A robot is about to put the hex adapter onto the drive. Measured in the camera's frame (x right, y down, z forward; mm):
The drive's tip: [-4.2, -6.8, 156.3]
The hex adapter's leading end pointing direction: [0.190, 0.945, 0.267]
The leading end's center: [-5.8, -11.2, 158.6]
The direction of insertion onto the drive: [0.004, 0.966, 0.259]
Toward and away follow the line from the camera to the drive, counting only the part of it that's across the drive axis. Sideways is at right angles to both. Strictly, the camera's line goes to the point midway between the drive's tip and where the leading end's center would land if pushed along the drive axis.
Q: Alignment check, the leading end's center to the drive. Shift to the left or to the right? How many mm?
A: Right, 1.5 mm

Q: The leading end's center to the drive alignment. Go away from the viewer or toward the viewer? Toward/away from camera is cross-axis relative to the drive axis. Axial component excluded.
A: Toward

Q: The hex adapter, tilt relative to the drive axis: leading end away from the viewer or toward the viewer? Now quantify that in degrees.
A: 0°

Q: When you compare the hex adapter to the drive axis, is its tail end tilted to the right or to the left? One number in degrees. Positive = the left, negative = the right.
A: +11
